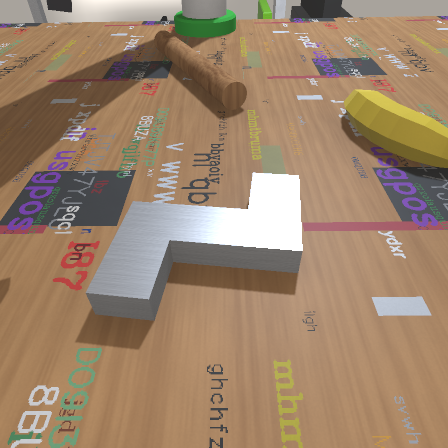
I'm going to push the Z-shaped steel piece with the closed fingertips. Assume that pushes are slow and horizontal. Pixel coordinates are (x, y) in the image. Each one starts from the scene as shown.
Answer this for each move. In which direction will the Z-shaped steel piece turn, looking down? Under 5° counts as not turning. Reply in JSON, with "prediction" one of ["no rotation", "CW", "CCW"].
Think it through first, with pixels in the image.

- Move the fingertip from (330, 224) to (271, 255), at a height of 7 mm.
Center of mass: (211, 235)
Looking along the push, its line passes 28 mm left of the center of mass.
Pushing on the left turns it clockwise.
Answer: {"prediction": "CW"}

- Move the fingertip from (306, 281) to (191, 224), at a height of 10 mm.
Center of mass: (211, 235)
Looking along the push, its line passes 1 mm left of the center of mass.
The fingertip meets that side 62° from head-on, so it slides along it, and the force ends up right of the center of mass.
That turns it counterclockwise.
Answer: {"prediction": "CCW"}

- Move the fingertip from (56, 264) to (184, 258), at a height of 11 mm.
Center of mass: (211, 235)
Looking along the push, its line passes 19 mm right of the center of mass.
Pushing on the right turns it counterclockwise.
Answer: {"prediction": "CCW"}
